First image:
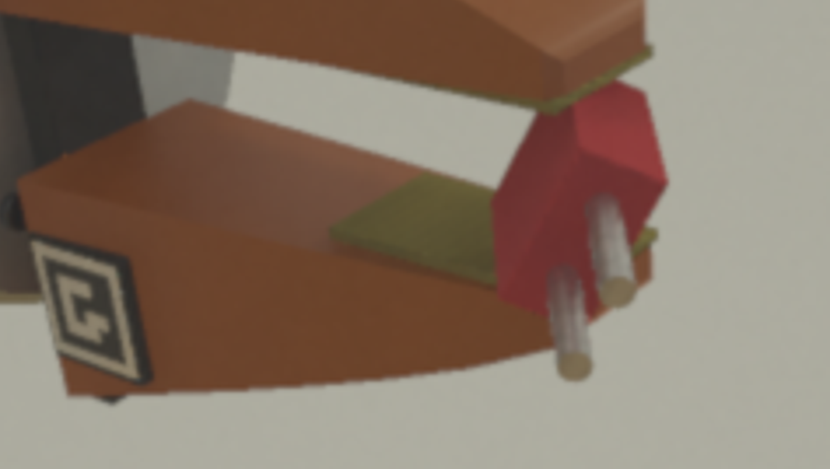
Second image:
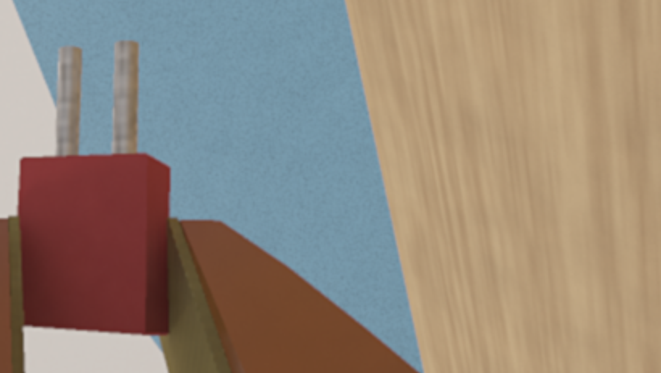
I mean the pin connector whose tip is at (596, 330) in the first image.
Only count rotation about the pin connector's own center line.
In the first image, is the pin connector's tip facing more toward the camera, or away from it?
Toward
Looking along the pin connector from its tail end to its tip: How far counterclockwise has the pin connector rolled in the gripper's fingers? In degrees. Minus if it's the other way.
29
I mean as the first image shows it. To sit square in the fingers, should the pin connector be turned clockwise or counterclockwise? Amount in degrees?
Counterclockwise, 29 degrees
